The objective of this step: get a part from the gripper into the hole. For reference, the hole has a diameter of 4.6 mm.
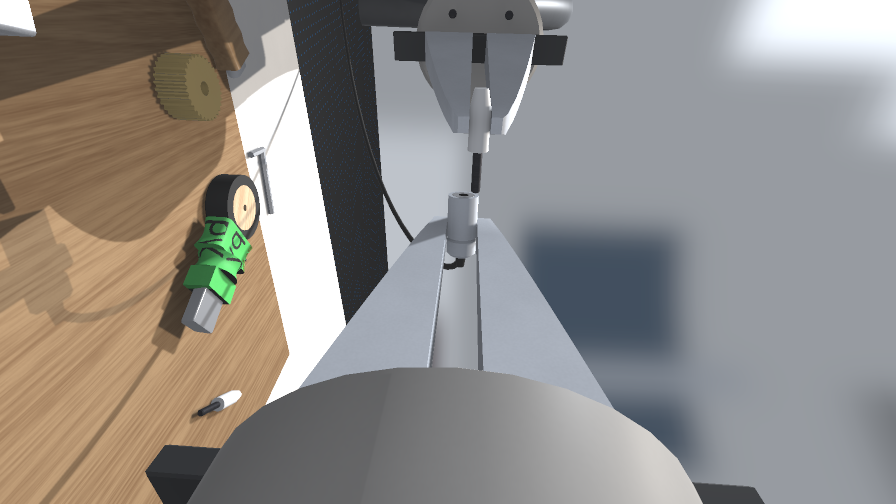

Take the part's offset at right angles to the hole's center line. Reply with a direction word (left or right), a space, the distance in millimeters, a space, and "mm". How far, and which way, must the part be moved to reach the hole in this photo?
left 5 mm
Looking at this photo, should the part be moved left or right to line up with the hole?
It should be moved left.
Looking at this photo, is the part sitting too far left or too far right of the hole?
It's sitting too far right.
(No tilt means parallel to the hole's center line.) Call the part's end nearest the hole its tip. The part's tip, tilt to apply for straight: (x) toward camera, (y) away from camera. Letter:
x
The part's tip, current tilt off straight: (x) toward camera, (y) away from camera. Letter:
y
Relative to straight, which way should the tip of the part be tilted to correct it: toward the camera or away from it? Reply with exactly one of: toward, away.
toward
